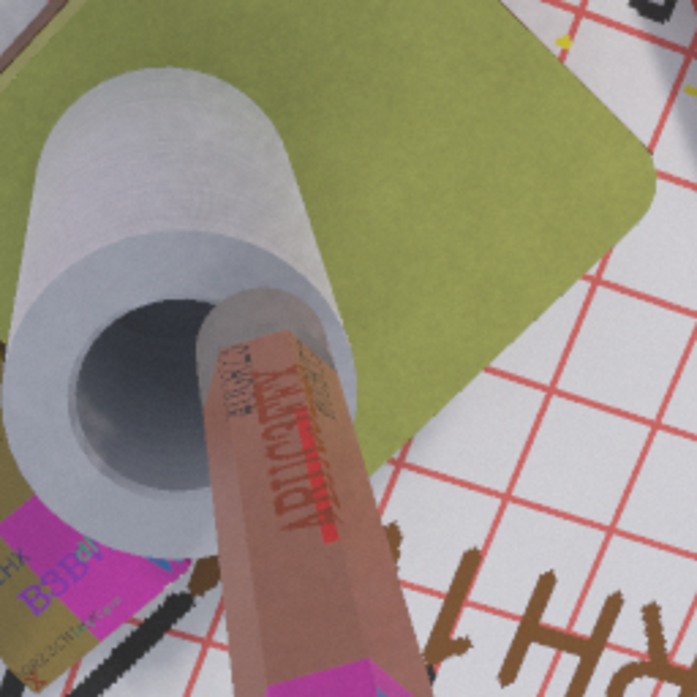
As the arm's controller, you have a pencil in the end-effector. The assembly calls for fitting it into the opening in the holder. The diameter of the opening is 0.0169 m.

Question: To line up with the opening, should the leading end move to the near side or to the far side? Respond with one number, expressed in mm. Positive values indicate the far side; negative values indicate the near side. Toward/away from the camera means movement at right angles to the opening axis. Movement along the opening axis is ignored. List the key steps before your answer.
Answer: Leading end at [260, 345], opening at [179, 399]
Gap along the axis ≈ 1.3 mm
Pushed straight in, it lands at [259, 339]
Its miss has a component of 49.0 px to the near side
Scale that way ≈ 11.54 px/mm
Offset = 49.0 / 11.54 = 4.2 mm
Final answer: +4.2
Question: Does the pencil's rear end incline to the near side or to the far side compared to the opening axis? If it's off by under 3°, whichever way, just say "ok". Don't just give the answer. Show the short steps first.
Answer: If it were straight, the pencil would be seen about 21° from end-on
It's seen about 21° from end-on
Its rear end leans 21 - 21 = 0°
Final answer: ok
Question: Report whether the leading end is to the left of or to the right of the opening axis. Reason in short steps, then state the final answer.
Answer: Leading end at [260, 345], opening at [179, 399]
Gap along the axis ≈ 1.3 mm
Pushed straight in, it lands at [259, 339]
Its miss has a component of 87.1 px right
Scale that way ≈ 12.43 px/mm
Offset = 87.1 / 12.43 = 7.0 mm
Final answer: Right
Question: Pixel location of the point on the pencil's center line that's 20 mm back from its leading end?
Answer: [281, 448]
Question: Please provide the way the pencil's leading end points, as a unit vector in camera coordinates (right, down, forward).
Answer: [-0.04, -0.32, 0.95]
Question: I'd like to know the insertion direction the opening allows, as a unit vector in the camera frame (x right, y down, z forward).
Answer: [-0.04, -0.32, 0.95]
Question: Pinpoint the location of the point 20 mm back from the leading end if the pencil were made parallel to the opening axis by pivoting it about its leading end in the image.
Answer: [281, 448]
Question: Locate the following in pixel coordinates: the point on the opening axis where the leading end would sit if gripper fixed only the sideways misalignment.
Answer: [180, 405]
